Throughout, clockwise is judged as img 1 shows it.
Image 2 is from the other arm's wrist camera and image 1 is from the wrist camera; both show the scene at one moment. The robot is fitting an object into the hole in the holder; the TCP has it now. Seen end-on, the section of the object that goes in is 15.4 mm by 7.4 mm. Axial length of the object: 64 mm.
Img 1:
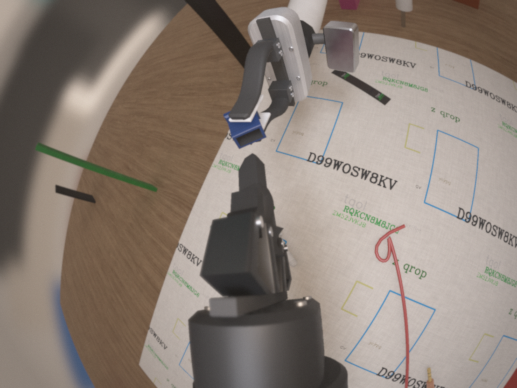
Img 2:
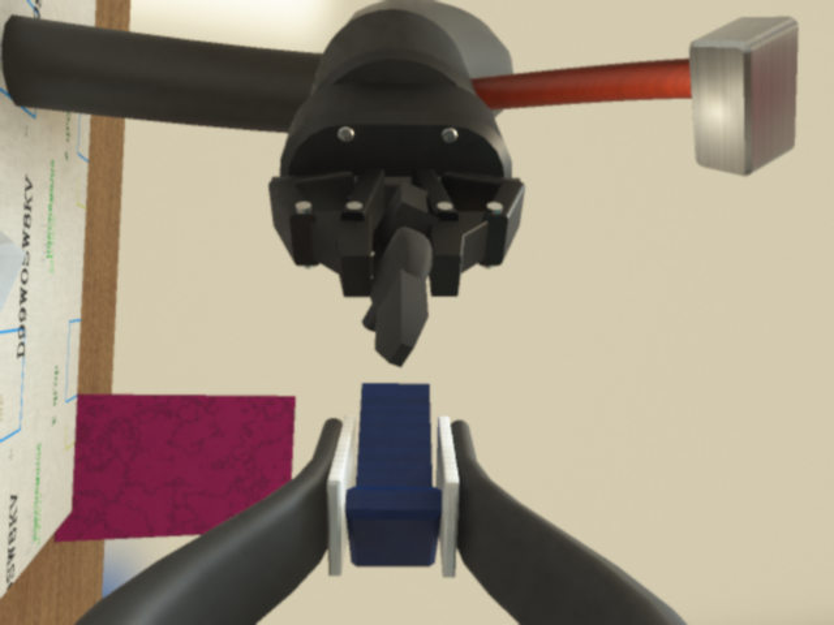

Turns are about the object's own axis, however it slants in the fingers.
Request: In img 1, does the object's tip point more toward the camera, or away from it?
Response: away
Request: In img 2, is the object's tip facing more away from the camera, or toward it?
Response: toward
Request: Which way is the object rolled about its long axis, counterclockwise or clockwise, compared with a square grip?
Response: counterclockwise
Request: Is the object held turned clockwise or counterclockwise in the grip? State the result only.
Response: counterclockwise
